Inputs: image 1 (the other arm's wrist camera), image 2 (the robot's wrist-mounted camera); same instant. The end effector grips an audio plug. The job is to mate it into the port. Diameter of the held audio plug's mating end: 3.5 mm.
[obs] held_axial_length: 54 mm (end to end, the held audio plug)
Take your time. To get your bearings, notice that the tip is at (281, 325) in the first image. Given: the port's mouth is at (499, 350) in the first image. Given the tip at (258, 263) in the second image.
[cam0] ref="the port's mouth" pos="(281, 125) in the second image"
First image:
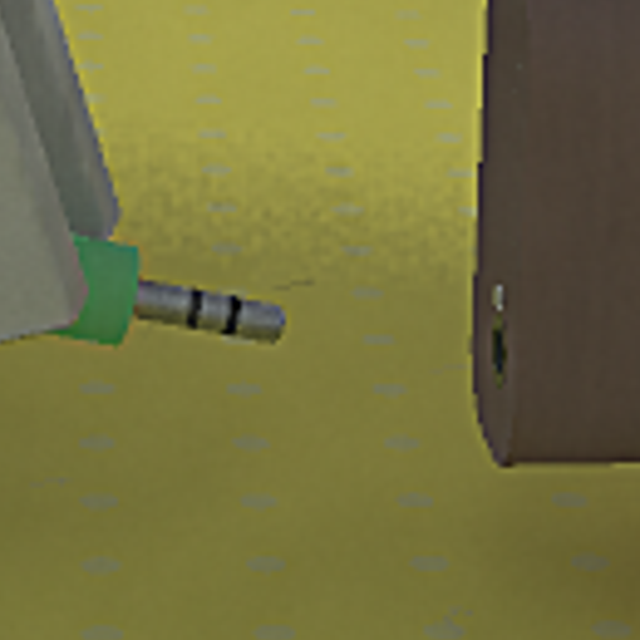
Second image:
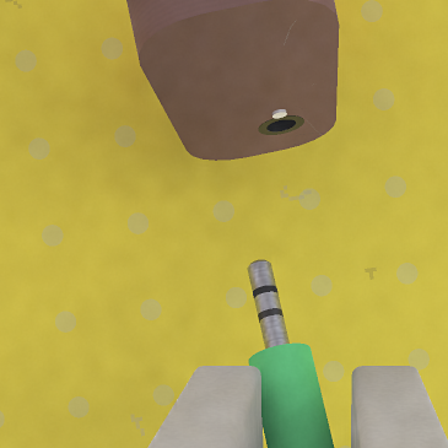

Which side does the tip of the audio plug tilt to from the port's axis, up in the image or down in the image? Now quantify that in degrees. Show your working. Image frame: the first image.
Tip at (281, 325)
10 mm back along its center line: (171, 304)
If it were straight, that would be at (167, 327)
The difference has a component of 22.2 px up in the image
At about 11.36 px/mm, that's 22.2 / 11.36 = 2.0 mm
Its back end leans asin(2.0 / 10) = 12° that way, so its tip points down in the image
So: down, 12°
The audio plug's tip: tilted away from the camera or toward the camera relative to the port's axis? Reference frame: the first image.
away
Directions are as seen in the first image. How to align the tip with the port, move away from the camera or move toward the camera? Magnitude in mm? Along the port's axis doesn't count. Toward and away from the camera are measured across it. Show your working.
The first image: tip at (281, 325), port at (499, 350)
The second image: tip at (258, 263), port at (281, 125)
Let g be the gap along the axis, d the offset away from the first image's camera, and s the offset downward in the first image
s ≈ -2.5 mm
In the first image it looks 19.3 mm out along the axis: 0.98 g + 0.18 d = 19.3
In the second image it looks -7.1 mm across the axis (right is positive): -0.94 d + 0.33 s = -7.1
Solving: g = 18.5 mm, d = 6.7 mm
So: toward, 6.7 mm
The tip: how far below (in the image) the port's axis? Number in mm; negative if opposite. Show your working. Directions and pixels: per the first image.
Tip at (281, 325), port at (499, 350)
Gap along the axis ≈ 18.4 mm
Pushed straight in, it lands at (485, 322)
Its miss has a component of 28.3 px up in the image
Scale that way ≈ 11.2 px/mm
Offset = 28.3 / 11.2 = 2.5 mm
So: -2.5
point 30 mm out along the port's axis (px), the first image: (156, 356)
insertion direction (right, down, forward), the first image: [0.97, -0.02, 0.24]
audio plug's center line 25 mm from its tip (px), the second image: (296, 430)
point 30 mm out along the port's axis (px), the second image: (323, 333)
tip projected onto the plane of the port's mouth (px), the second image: (232, 135)
